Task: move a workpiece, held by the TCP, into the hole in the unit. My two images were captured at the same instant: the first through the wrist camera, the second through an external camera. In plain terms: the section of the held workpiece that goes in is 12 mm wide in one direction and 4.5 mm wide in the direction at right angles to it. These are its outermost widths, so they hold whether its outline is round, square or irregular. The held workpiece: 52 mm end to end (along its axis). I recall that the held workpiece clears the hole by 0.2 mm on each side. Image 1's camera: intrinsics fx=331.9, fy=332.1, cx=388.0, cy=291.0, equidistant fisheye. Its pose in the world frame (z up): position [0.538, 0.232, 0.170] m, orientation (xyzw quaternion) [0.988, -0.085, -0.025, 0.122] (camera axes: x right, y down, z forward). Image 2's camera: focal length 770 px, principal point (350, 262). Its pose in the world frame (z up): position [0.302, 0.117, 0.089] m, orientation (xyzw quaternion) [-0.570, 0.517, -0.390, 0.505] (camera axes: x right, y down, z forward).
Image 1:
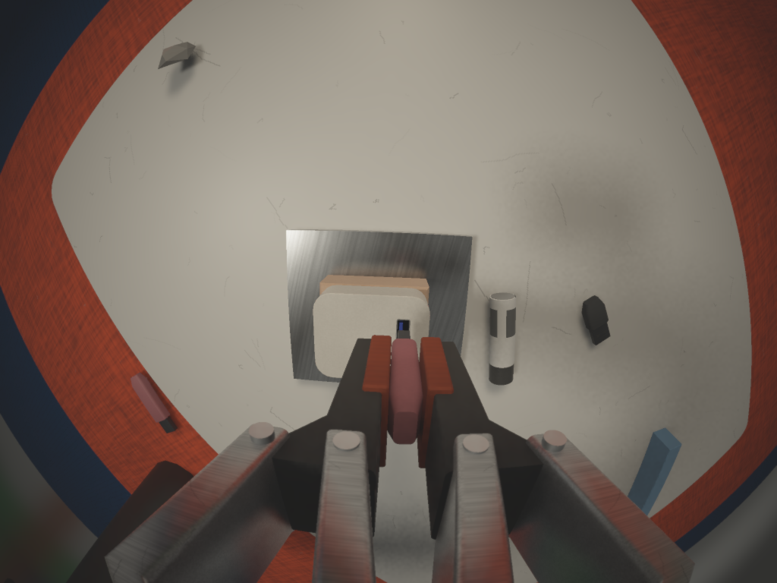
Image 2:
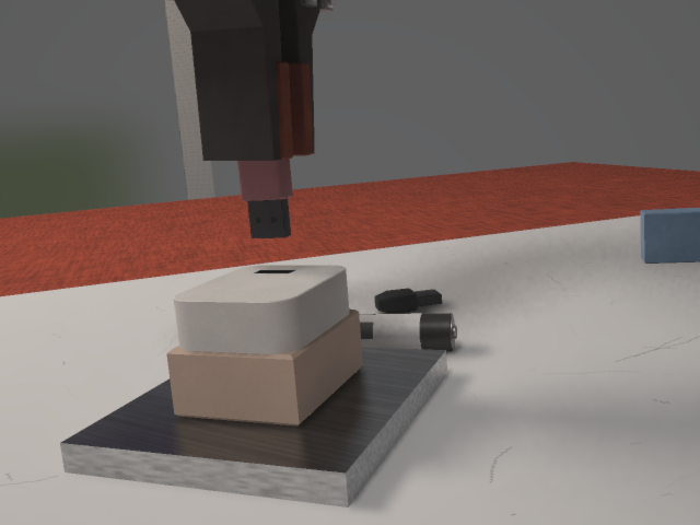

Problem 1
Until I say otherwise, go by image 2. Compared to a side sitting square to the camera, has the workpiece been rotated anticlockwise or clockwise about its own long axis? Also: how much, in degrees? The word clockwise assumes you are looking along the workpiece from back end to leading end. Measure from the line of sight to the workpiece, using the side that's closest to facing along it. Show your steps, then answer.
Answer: Across its leading end, its midline runs from (254, 237) to (288, 236)
Square to the camera, that would run from (252, 239) to (290, 235)
So it's rolled about 28° clockwise
Final answer: 28° clockwise
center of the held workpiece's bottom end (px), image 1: (403, 344)
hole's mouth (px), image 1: (402, 334)
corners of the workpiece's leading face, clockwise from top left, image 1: (397, 329), (409, 330), (408, 359), (396, 358)
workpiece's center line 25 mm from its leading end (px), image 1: (403, 376)
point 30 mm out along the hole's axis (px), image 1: (403, 368)
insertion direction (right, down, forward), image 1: [0.03, -0.25, 0.97]
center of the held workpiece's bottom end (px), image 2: (271, 237)
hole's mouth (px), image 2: (274, 271)
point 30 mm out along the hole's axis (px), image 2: (265, 176)
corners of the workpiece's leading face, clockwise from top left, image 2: (250, 238), (257, 236), (291, 235), (285, 238)
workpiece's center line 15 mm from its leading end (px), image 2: (266, 189)
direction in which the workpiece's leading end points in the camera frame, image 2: [0.08, 0.98, 0.19]
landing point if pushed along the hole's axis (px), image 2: (274, 271)
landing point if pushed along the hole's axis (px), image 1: (402, 334)
